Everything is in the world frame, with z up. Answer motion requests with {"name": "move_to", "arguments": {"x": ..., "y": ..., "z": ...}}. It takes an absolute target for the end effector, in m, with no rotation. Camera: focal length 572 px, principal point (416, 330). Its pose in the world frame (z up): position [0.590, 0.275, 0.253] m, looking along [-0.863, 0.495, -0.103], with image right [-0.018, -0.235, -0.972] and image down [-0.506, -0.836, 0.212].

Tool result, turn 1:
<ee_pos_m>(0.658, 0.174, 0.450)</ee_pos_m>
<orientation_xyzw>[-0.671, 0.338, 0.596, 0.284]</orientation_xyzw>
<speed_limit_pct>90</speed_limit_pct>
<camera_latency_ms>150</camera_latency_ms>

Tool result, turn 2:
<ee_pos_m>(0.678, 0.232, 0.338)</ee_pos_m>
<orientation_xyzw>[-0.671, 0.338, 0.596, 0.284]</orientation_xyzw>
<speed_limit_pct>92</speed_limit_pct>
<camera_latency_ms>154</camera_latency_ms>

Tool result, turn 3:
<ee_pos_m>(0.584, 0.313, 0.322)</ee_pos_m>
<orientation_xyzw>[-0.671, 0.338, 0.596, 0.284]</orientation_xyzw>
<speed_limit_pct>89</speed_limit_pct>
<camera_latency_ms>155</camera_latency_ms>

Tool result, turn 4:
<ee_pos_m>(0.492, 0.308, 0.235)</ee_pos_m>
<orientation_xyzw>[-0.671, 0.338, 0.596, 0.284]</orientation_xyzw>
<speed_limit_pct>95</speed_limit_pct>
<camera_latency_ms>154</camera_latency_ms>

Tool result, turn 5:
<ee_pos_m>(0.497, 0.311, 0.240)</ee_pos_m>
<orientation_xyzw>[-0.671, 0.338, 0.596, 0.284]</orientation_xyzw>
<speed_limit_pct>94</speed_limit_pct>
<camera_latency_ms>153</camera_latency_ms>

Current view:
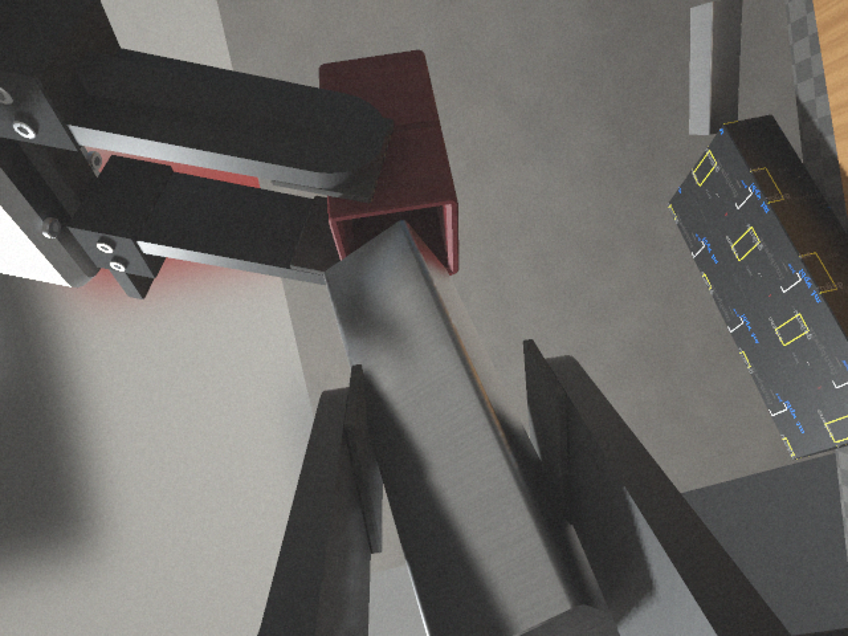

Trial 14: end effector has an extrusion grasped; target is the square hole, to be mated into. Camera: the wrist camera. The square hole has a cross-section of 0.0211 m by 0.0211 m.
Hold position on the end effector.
{"name": "move_to", "arguments": {"x": 0.497, "y": 0.311, "z": 0.240}}

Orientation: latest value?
[-0.671, 0.338, 0.596, 0.284]

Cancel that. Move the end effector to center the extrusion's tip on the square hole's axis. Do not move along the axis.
{"name": "move_to", "arguments": {"x": 0.497, "y": 0.311, "z": 0.237}}

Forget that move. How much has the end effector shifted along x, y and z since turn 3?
(-0.087, -0.002, -0.082)

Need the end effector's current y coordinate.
0.311 m
